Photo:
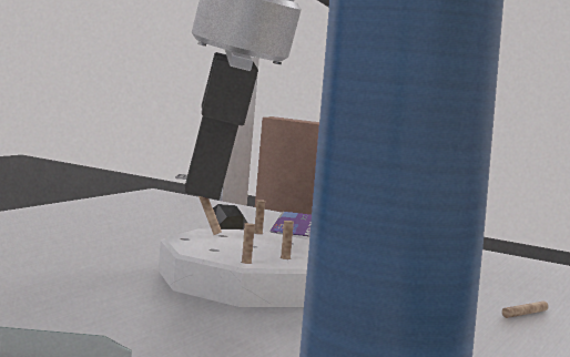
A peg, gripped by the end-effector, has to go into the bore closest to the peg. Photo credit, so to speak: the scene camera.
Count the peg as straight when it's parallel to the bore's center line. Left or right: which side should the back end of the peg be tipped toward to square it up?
Right

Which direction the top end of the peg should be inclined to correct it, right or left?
It should be inclined to the right.

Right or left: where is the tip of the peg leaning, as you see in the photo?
right

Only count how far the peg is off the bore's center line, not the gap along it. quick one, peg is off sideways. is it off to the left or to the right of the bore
to the left

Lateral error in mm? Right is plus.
-3.2 mm
